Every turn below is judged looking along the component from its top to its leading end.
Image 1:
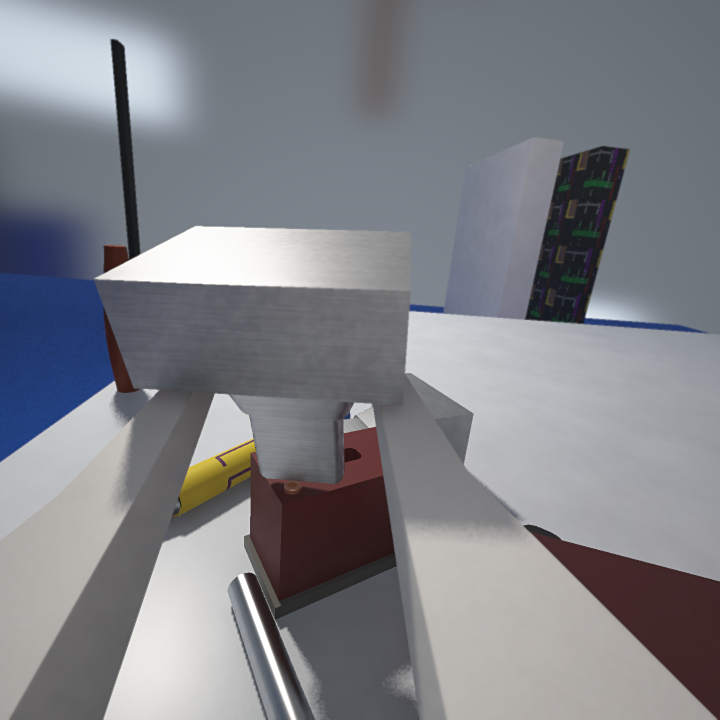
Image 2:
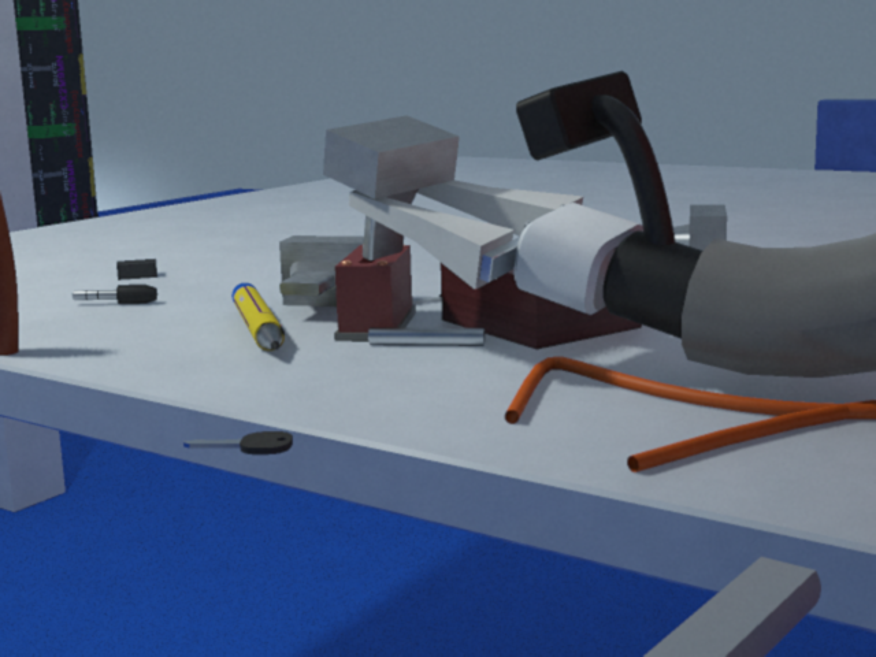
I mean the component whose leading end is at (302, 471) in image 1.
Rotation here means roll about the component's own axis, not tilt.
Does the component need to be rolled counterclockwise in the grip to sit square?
yes
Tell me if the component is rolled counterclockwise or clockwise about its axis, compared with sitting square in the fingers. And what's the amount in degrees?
clockwise, 10.5°
